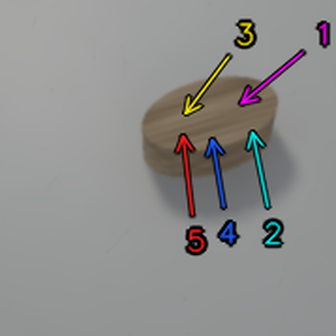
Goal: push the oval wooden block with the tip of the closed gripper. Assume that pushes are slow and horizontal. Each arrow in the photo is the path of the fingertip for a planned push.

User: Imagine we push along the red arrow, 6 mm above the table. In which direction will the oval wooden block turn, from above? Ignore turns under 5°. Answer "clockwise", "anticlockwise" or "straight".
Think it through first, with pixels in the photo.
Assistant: The push goes from (192, 215) to (183, 136).
In the photo, it goes mostly up.
The center of mass is at (209, 126). Projected to the push's height, it's at (208, 134).
The push's line passes left of the center of mass.
Pushing up, left of the center of mass, turns it clockwise.
Answer: clockwise
